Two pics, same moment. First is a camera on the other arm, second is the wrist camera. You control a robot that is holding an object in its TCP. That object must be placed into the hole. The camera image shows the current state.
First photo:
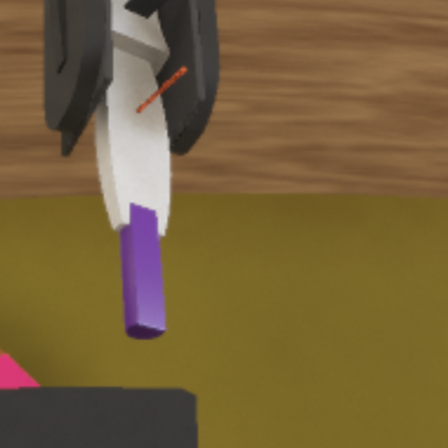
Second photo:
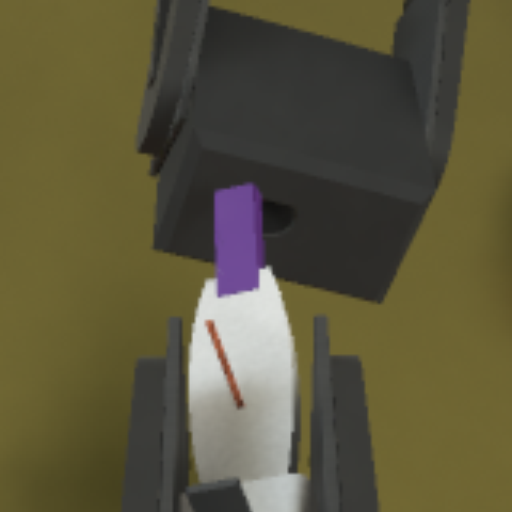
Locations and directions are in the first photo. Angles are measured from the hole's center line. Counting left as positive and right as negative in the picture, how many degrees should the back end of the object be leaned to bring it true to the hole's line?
-2°

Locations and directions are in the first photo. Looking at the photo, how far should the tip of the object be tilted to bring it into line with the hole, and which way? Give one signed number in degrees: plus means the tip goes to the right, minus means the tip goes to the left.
-2°

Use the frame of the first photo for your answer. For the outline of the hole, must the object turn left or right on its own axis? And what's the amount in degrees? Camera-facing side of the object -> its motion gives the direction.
Left, 32°

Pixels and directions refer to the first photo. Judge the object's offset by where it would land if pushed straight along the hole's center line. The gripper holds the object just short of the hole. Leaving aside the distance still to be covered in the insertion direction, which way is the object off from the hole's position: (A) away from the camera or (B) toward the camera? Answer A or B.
B

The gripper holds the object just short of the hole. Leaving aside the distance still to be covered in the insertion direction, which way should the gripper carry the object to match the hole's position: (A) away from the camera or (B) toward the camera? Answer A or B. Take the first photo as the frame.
A

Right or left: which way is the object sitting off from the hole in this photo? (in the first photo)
right

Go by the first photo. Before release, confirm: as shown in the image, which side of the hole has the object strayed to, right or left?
Right

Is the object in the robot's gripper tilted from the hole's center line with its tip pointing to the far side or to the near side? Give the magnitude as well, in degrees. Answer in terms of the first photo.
Near side, 1°
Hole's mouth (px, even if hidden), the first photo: (95, 407)
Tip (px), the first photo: (145, 331)
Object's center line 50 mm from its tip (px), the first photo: (122, 11)
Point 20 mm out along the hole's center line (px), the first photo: (94, 256)
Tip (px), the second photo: (237, 196)
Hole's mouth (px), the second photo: (270, 215)
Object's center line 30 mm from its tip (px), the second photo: (245, 411)
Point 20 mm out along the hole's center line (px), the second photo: (274, 337)
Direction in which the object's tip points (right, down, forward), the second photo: [-0.01, -0.74, 0.67]
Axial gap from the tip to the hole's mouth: 6.9 mm
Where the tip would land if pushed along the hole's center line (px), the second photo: (237, 158)
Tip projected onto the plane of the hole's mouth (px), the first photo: (146, 388)
